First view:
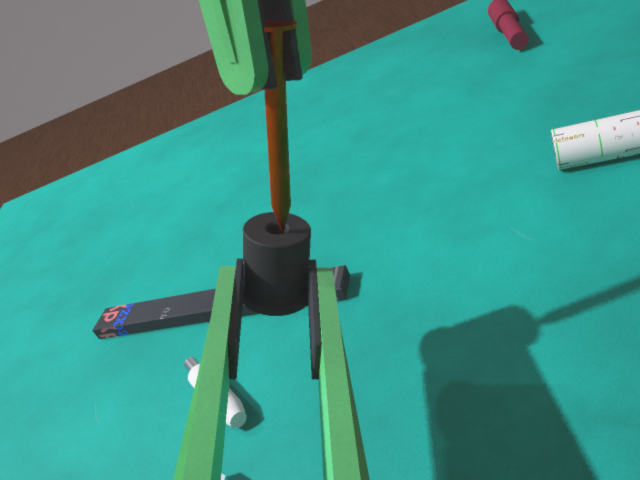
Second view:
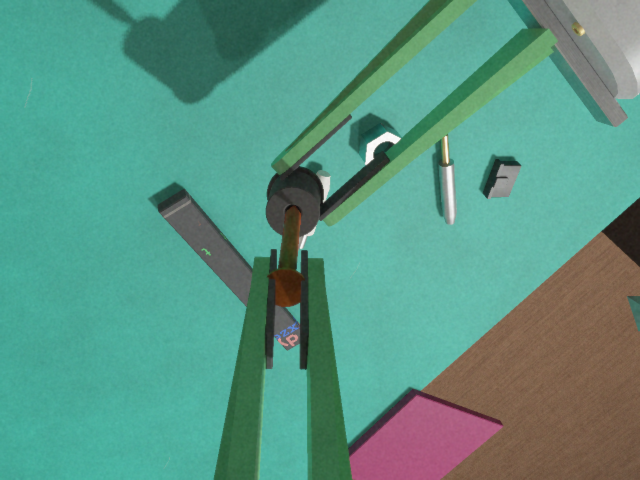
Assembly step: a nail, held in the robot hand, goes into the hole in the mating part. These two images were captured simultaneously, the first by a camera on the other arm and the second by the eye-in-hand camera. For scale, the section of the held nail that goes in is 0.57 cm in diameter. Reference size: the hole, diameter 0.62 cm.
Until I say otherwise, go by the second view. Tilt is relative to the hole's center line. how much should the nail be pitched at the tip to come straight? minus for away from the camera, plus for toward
-5°

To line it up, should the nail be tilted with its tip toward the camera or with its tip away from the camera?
Tilt it 5° with its tip away from the camera.

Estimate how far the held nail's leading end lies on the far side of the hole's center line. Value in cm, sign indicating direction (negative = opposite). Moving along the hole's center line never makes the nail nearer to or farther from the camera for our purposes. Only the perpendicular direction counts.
-0.27

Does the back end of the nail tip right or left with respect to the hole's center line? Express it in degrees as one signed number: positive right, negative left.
1

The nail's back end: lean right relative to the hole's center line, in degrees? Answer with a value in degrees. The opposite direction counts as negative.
1

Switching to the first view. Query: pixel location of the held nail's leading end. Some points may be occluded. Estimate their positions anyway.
(282, 231)

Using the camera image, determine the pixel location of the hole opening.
(277, 228)

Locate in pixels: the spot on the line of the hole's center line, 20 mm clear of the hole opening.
(278, 166)

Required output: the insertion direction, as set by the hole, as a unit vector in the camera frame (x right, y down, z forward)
[-0.05, 0.85, 0.53]

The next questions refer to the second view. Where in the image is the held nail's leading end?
(294, 206)

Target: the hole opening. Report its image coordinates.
(292, 212)

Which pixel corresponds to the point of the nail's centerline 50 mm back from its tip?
(286, 273)

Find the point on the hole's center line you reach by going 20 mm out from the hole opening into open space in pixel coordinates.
(289, 232)

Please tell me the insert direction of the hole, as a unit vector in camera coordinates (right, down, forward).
[0.01, -0.37, 0.93]

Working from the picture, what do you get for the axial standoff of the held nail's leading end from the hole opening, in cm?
0.02 cm

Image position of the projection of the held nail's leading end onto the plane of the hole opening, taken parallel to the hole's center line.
(294, 206)

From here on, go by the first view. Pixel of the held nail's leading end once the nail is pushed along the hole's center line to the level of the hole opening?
(282, 231)

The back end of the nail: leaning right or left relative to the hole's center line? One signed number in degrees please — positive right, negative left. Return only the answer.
-4
